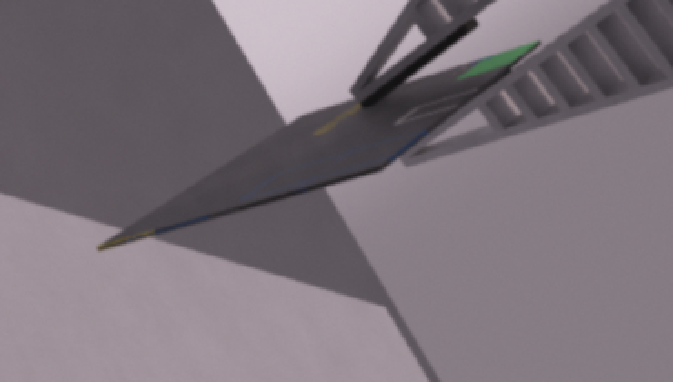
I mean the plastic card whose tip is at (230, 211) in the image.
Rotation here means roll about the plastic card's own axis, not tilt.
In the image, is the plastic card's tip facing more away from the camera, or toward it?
Toward
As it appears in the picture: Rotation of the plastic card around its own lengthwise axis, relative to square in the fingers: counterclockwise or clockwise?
Clockwise
